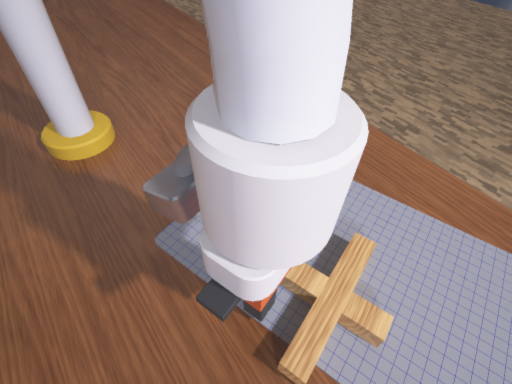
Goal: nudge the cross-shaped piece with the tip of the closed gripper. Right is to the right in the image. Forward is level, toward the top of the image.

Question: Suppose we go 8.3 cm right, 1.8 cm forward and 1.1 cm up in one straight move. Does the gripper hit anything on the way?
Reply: Yes
